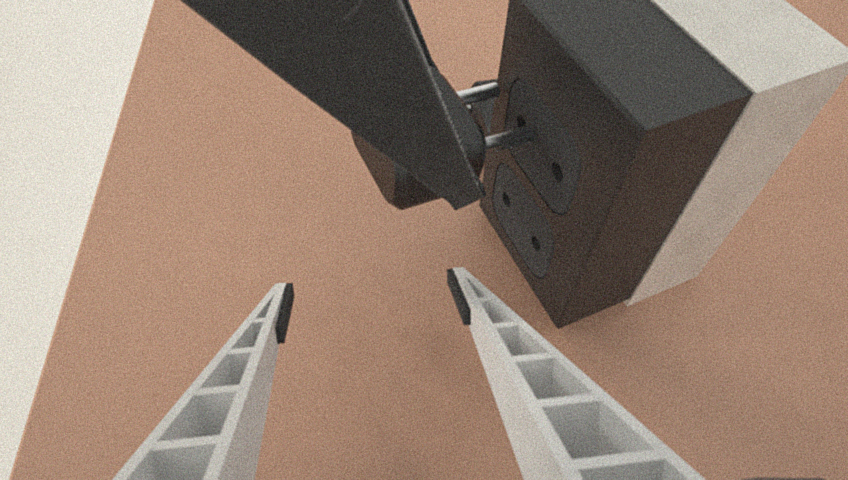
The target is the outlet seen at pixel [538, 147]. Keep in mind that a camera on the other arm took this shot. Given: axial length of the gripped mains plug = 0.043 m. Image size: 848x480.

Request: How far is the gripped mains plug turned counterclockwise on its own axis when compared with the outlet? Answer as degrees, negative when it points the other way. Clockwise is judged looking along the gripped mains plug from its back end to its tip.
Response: 0

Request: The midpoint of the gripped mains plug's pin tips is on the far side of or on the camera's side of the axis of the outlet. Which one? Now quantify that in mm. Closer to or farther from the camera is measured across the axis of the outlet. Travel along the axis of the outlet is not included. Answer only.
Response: 6.0 mm to the far side

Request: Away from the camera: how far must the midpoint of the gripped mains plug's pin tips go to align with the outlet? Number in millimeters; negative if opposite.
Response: -6.0

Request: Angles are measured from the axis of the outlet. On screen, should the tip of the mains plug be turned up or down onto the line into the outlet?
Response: up

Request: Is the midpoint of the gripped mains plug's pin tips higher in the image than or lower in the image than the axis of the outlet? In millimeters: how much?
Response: 11.6 mm higher

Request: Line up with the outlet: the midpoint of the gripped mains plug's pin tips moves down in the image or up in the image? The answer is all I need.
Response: down

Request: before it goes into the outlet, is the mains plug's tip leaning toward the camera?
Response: no

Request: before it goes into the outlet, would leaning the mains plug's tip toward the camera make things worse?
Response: no

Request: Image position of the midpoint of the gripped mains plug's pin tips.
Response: [514, 110]

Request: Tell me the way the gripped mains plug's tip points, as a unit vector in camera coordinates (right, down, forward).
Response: [0.90, -0.29, 0.33]

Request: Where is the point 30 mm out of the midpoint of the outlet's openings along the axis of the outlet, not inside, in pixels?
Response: [438, 181]

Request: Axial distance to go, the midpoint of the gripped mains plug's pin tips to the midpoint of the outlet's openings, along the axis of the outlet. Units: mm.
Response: 1.1 mm

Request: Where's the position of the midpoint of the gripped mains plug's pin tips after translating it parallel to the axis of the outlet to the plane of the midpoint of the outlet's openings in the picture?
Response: [517, 109]
